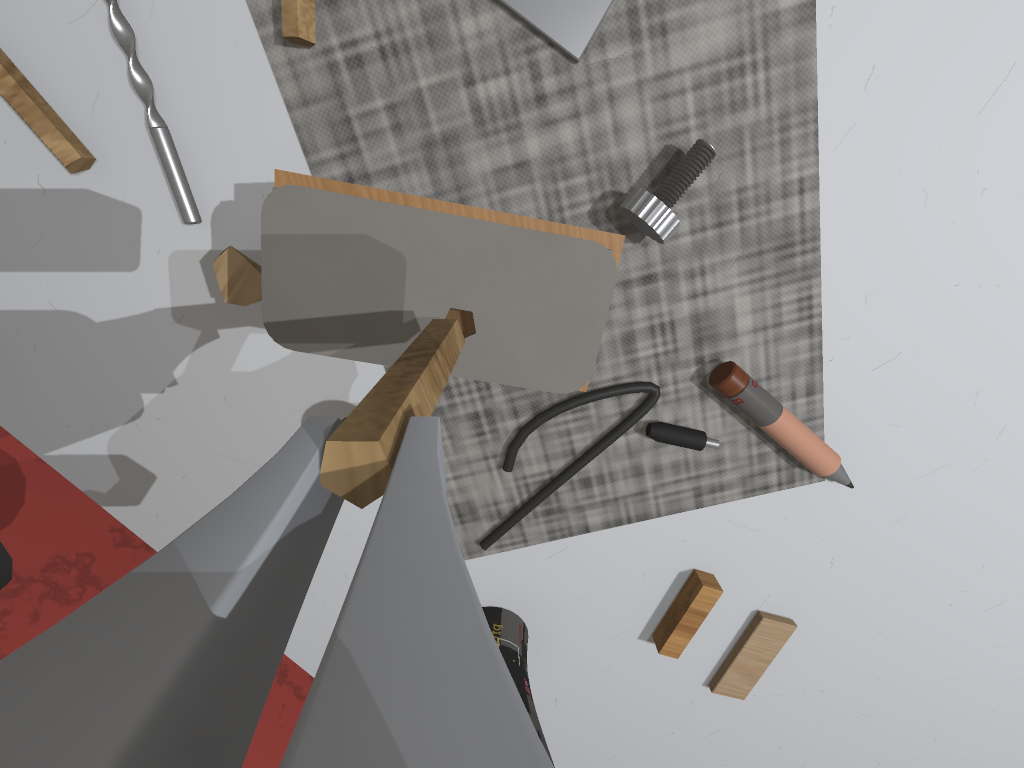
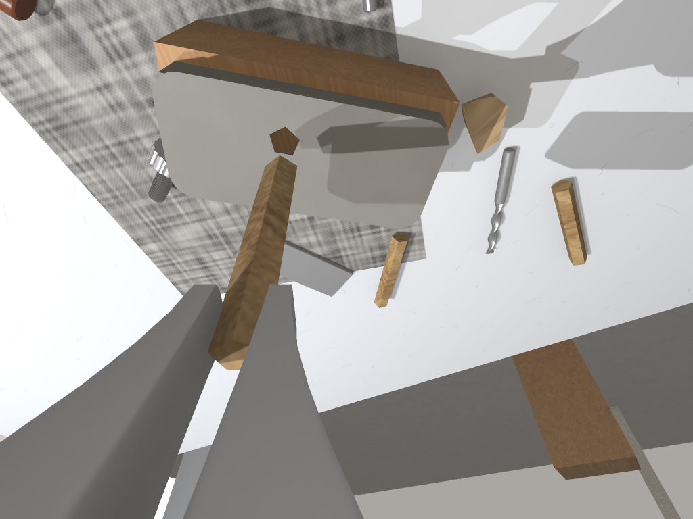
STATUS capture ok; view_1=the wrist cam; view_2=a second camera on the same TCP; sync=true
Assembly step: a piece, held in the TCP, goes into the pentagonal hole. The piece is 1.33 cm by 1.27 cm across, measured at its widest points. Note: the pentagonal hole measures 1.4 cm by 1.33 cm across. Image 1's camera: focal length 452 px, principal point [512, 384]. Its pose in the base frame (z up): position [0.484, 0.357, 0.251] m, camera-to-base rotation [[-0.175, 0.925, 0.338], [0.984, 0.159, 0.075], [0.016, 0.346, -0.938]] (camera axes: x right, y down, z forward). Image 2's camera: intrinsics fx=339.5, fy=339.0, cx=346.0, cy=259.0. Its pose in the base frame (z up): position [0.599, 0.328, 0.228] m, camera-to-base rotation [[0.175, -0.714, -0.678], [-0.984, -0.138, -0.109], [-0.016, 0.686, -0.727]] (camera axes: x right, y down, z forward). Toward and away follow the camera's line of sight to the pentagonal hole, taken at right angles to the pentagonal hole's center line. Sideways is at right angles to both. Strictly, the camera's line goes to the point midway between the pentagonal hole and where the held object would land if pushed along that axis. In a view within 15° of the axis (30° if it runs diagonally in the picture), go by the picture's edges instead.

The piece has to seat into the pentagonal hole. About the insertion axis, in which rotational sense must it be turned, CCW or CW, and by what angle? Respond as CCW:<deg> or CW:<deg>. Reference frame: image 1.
CW:10
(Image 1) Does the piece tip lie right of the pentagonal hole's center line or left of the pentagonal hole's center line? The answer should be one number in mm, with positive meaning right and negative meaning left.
-2.3
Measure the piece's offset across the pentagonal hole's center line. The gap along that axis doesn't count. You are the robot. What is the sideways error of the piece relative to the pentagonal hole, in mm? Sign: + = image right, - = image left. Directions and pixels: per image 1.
-2.3 mm
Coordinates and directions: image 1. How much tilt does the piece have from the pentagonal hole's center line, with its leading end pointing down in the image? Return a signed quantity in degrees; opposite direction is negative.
0
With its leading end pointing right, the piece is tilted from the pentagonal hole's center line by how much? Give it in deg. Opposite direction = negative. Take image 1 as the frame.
+2
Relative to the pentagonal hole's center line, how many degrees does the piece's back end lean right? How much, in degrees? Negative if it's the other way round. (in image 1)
-2
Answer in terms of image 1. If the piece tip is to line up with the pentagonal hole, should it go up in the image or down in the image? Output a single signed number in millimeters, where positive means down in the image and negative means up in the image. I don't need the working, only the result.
+1.7
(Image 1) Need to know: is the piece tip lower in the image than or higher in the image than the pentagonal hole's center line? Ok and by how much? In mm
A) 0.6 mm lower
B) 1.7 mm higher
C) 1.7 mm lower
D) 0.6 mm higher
B
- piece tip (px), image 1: [445, 335]
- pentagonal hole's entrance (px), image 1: [459, 324]
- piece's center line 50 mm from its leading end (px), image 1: [411, 388]
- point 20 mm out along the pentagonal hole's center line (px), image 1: [454, 337]
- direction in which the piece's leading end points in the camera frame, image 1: [0.03, -0.35, 0.94]
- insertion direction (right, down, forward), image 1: [-0.02, -0.35, 0.94]
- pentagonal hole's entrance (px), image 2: [284, 142]
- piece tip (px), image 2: [281, 170]
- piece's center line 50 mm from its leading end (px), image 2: [263, 249]
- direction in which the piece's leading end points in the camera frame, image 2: [-0.03, -0.68, 0.73]
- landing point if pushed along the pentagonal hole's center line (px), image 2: [289, 145]
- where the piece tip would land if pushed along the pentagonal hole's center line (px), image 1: [453, 320]
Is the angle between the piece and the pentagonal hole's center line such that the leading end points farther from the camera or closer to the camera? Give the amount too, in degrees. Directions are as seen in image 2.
farther, 1°
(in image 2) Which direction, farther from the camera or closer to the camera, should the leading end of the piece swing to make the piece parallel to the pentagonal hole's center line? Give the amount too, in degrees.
closer, 1°
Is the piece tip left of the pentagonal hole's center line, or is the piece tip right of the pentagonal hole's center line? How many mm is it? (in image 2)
right, 2.8 mm
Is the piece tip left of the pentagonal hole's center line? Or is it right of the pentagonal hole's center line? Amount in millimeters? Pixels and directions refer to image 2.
right, 2.8 mm
